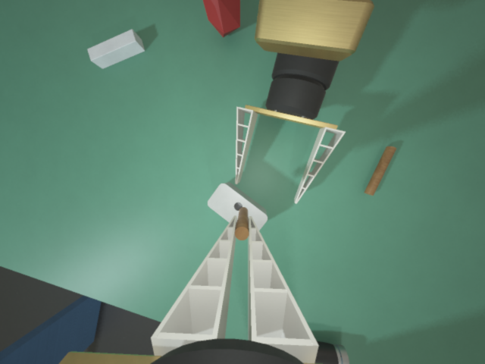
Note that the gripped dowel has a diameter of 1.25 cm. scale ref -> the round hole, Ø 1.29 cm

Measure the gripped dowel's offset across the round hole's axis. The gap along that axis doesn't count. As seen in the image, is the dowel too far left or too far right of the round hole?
Too far right
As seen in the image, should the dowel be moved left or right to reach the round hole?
Left
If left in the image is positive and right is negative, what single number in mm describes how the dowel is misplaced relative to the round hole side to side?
-9.8 mm
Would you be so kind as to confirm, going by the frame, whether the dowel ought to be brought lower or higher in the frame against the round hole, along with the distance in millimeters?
Higher, 3.3 mm
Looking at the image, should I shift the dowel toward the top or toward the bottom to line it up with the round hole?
Shift it toward the top of the image.
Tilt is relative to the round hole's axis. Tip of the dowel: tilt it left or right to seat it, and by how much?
Right by 5°
